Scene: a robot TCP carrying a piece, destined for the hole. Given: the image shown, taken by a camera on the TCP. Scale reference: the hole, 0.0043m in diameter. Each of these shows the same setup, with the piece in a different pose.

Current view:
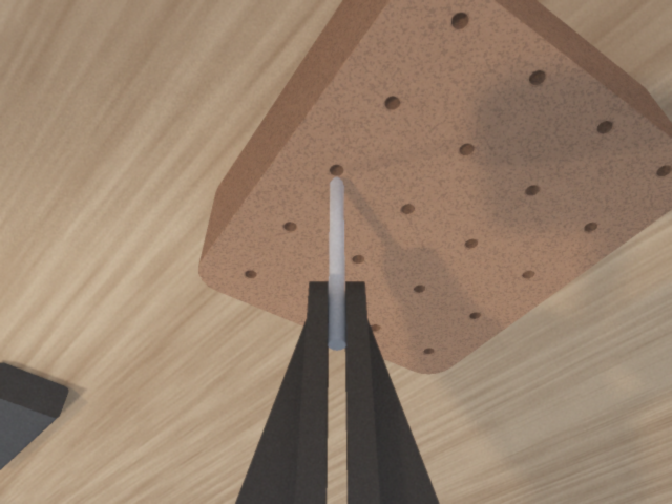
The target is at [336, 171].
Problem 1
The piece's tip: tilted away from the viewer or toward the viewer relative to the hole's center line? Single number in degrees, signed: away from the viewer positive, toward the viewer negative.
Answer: 0
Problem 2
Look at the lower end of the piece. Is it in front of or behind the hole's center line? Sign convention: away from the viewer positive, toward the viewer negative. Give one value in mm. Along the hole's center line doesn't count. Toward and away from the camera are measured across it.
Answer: 0.0
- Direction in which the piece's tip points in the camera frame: [0.00, -0.70, 0.71]

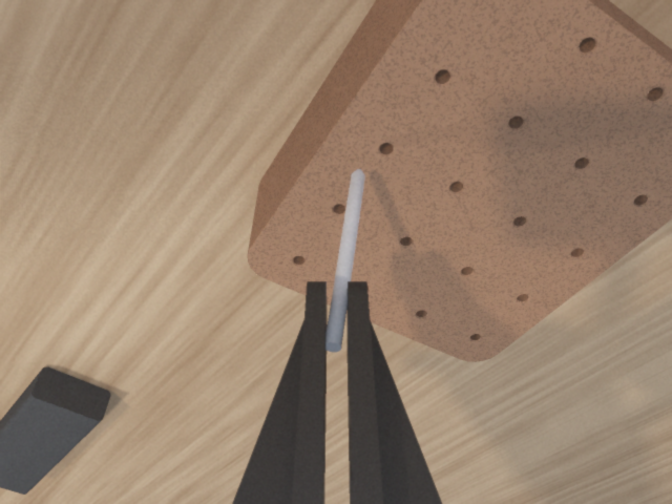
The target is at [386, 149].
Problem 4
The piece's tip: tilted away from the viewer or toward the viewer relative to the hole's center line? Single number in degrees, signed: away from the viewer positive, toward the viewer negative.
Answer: -5
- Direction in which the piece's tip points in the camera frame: [0.12, -0.74, 0.66]

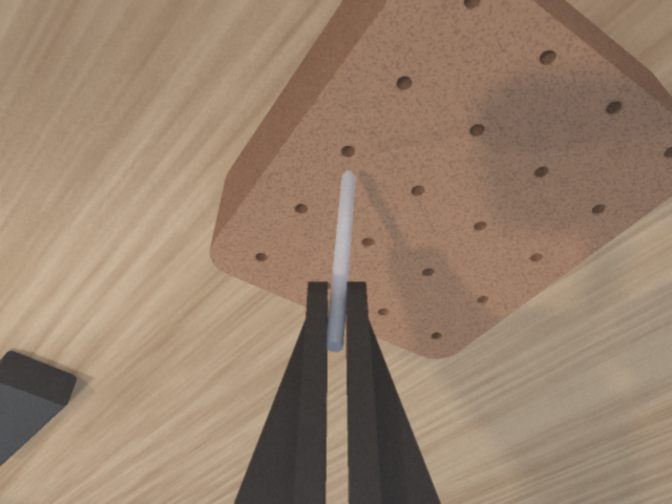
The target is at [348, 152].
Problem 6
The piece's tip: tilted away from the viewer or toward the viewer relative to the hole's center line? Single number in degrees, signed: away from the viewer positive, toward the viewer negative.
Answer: -3
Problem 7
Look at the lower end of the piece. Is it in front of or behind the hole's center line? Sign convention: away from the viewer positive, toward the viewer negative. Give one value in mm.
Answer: 0.1
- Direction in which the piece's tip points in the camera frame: [0.07, -0.74, 0.67]

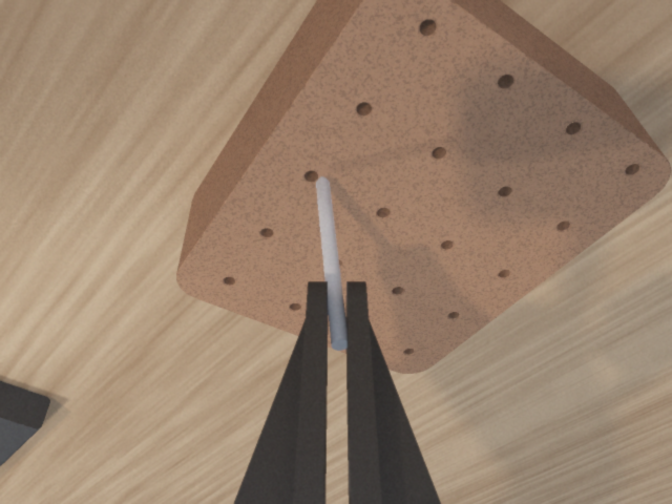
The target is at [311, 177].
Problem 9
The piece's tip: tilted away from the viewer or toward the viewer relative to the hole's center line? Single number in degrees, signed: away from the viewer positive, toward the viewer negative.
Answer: 0
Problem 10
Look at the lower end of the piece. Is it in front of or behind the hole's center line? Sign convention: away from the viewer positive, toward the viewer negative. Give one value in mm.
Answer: -2.3
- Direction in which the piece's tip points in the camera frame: [-0.08, -0.70, 0.71]

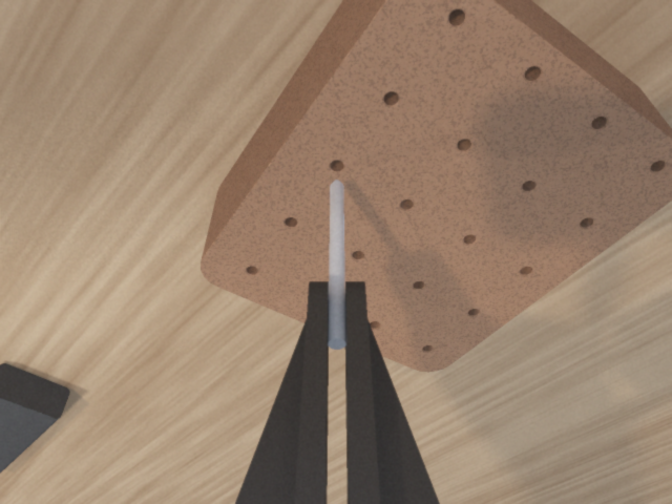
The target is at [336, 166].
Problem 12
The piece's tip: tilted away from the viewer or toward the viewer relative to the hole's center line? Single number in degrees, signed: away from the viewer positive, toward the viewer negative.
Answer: 0
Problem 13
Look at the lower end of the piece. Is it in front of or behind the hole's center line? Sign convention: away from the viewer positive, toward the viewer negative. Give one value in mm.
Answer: 0.0
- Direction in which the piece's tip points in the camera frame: [0.00, -0.68, 0.73]

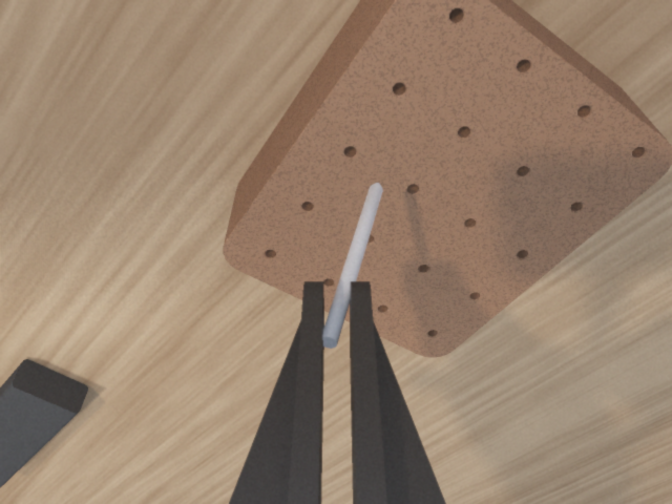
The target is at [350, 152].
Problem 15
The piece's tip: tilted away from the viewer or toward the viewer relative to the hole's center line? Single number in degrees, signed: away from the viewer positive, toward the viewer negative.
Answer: -2
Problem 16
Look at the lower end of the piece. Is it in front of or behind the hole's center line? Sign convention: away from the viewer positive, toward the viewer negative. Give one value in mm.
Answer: -5.8
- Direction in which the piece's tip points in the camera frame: [0.23, -0.66, 0.71]

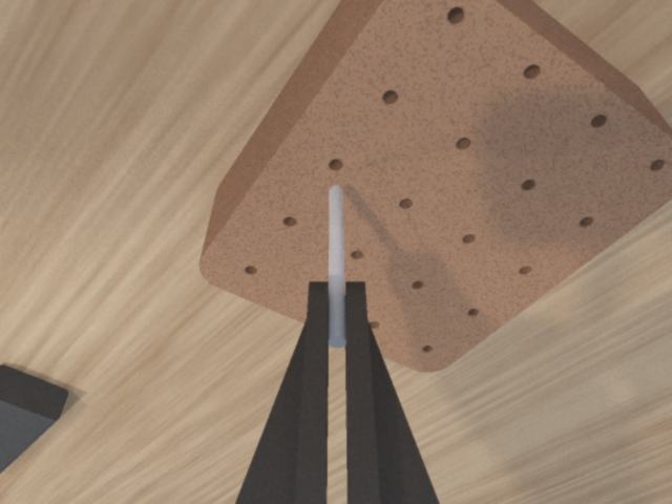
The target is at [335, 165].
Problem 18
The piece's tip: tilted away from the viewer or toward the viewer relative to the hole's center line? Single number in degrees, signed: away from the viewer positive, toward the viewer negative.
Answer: 2
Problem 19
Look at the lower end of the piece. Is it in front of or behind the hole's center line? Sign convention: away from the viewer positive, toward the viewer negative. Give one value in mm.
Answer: 2.4
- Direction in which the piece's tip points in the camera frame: [-0.01, -0.65, 0.76]

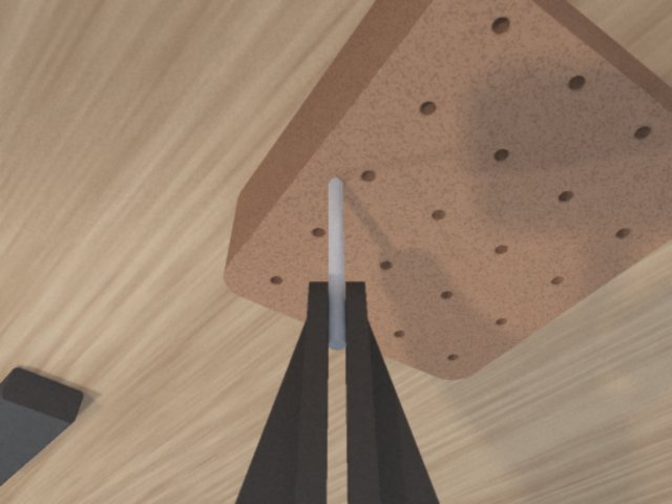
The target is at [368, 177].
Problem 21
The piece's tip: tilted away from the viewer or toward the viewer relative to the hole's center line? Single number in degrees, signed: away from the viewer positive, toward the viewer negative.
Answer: 0
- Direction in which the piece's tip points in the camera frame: [-0.01, -0.70, 0.71]
